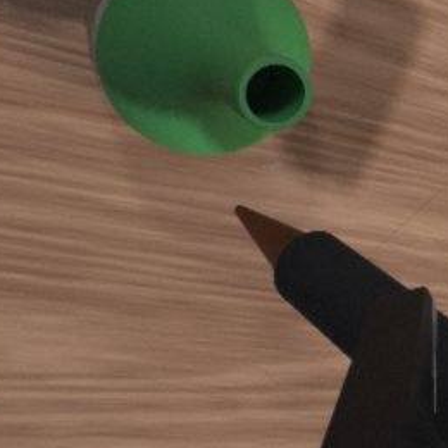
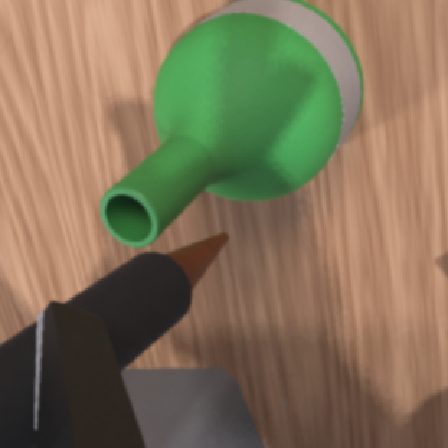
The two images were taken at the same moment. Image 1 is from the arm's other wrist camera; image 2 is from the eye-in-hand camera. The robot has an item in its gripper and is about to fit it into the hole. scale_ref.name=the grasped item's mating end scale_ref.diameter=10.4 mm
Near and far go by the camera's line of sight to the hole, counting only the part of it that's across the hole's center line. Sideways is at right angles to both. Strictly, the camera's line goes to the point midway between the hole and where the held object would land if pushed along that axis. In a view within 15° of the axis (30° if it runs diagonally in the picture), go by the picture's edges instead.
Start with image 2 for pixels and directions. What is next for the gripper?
Swing the item's tail end 7 degrees right and 9 degrees farther from the camera, pivoting on its tip. Move the item 17.9 mm left and 17.2 mm farther from the camera. Then push it straight in.
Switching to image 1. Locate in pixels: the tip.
(238, 209)
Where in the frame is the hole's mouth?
(275, 93)
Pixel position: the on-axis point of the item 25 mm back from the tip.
(296, 256)
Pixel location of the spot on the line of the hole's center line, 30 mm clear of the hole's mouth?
(322, 120)
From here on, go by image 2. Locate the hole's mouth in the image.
(128, 218)
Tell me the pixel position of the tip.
(224, 237)
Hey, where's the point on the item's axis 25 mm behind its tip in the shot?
(170, 278)
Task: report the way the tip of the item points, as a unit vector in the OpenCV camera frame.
[0.51, -0.21, 0.83]
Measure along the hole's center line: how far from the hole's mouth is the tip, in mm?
2.1 mm
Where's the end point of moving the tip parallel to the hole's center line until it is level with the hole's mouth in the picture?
(228, 232)
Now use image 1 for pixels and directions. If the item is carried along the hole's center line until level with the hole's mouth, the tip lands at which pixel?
(236, 206)
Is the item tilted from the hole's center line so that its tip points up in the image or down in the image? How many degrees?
6 degrees up
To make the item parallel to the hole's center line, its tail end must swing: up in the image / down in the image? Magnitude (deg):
6 degrees up
